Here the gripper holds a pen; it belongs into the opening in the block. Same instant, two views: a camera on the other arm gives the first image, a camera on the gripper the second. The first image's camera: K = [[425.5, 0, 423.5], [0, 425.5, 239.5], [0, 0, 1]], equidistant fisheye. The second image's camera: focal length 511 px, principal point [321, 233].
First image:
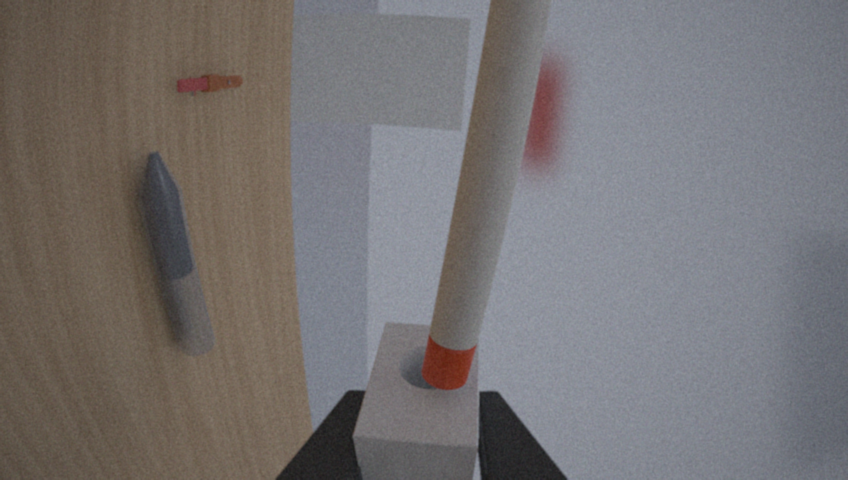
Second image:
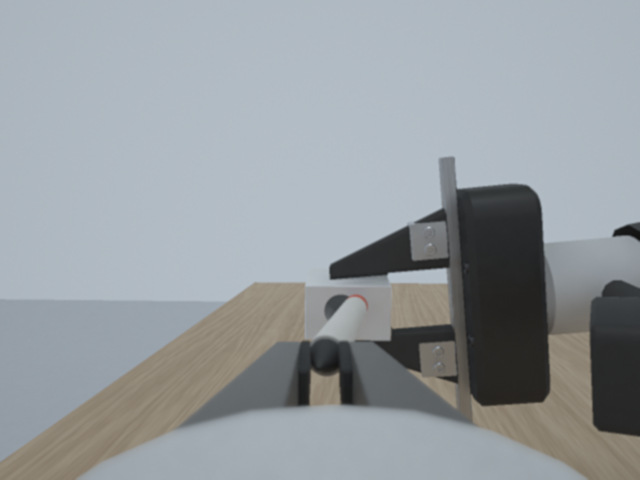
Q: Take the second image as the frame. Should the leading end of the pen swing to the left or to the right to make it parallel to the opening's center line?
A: Left
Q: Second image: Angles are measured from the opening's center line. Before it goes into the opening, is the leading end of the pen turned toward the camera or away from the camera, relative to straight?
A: away
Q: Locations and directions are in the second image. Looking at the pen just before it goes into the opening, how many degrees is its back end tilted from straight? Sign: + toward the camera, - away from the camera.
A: +9°
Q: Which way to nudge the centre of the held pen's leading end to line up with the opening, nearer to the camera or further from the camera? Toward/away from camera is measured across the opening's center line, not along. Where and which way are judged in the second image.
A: Further
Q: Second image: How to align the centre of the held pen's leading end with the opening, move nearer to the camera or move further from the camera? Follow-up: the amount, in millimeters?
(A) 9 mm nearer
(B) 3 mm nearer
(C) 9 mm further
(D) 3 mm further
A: D
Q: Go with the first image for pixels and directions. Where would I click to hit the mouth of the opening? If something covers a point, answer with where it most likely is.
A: [430, 366]
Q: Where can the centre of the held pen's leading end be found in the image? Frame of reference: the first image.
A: [443, 378]
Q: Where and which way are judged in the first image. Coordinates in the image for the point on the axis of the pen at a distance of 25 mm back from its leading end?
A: [466, 279]
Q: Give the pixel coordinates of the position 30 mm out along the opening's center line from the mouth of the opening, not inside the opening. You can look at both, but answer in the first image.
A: [432, 257]
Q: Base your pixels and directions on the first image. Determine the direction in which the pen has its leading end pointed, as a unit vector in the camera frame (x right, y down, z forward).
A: [-0.16, 0.92, 0.35]
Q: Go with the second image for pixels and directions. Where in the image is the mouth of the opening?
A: [340, 310]
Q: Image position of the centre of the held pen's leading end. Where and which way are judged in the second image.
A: [356, 305]
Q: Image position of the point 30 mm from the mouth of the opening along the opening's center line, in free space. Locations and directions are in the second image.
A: [341, 331]
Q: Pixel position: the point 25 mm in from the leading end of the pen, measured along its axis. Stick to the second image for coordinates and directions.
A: [351, 313]
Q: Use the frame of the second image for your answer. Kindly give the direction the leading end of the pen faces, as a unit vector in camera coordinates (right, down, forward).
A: [0.14, 0.02, 0.99]
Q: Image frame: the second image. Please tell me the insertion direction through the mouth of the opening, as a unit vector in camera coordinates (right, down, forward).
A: [0.03, -0.13, 0.99]
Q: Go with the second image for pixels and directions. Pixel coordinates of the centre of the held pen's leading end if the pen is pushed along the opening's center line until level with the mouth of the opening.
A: [356, 303]
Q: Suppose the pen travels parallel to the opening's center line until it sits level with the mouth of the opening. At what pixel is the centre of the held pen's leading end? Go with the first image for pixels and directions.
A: [443, 388]
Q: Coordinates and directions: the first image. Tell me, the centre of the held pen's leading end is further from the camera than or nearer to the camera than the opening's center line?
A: Nearer
